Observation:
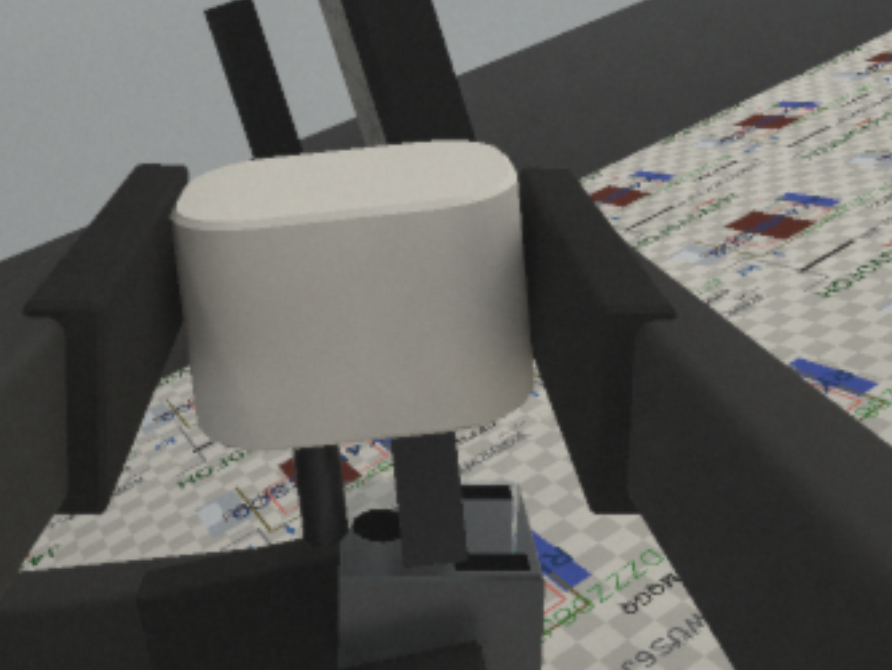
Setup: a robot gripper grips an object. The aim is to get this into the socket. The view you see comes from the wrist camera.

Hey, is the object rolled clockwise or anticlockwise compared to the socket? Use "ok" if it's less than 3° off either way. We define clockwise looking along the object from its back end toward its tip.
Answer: ok
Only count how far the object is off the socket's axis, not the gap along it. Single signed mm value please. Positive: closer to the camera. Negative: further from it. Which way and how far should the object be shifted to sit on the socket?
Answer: -2.9
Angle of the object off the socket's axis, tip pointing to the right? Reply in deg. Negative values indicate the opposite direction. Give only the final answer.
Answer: 7
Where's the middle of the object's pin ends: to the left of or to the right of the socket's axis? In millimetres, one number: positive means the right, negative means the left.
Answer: -5.6
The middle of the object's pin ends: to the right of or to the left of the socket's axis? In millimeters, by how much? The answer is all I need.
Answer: 5.6 mm left
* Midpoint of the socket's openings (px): [436, 525]
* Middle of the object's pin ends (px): [382, 529]
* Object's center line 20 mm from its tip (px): [362, 347]
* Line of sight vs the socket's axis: 58°
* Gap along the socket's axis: 1.1 mm
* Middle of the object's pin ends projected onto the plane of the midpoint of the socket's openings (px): [382, 539]
